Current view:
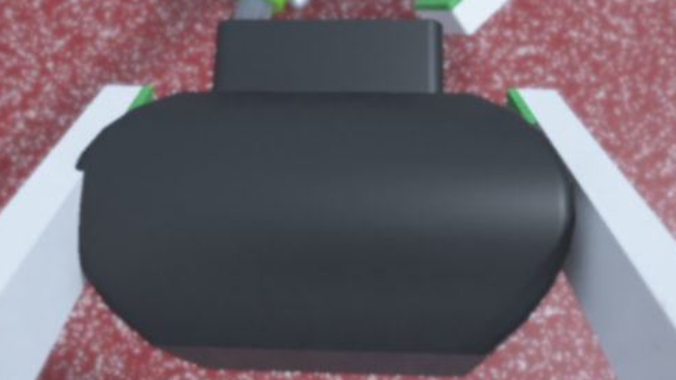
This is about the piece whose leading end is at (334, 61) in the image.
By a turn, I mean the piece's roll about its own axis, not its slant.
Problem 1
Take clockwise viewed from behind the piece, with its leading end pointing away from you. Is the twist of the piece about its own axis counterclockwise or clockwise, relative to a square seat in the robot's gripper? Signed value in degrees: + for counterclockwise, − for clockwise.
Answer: +4

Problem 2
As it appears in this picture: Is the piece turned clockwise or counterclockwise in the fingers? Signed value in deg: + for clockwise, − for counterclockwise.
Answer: -4
